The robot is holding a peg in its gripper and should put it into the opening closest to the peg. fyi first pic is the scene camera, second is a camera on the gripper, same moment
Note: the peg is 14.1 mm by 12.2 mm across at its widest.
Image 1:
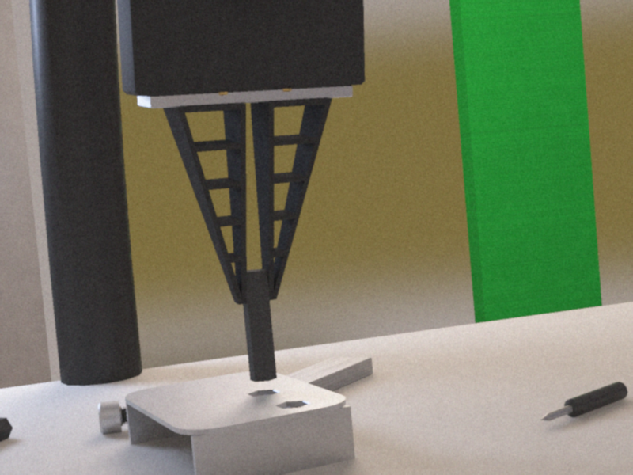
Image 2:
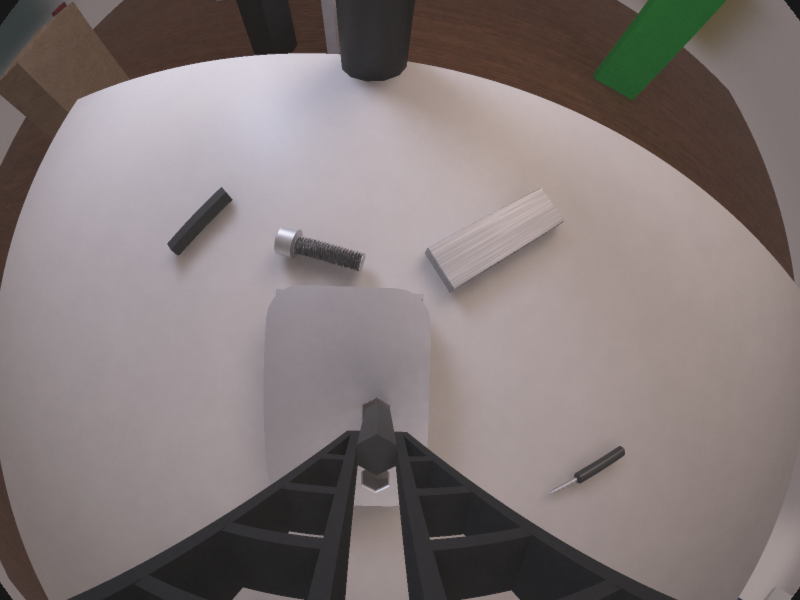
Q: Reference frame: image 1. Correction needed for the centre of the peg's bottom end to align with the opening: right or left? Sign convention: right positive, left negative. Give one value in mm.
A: -0.6
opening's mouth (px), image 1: [263, 392]
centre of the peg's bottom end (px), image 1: [263, 379]
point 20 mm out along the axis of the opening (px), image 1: [260, 354]
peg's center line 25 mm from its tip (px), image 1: [259, 331]
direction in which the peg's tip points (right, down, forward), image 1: [0.09, 0.99, 0.06]
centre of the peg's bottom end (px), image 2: [377, 416]
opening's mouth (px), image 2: [376, 413]
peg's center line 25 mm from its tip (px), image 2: [377, 429]
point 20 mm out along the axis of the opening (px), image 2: [375, 422]
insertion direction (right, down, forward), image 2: [-0.07, 0.15, 0.99]
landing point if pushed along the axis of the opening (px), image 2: [377, 413]
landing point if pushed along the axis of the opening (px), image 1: [264, 392]
